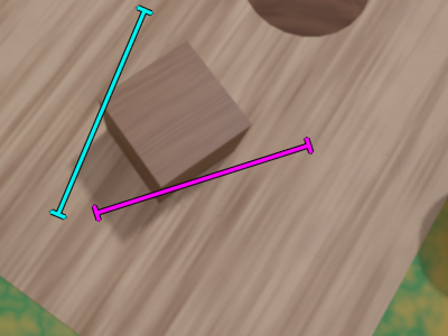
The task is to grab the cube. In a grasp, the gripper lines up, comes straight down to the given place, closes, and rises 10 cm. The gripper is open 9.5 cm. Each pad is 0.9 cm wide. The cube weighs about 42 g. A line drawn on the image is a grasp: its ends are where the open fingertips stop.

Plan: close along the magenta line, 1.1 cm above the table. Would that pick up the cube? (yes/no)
no
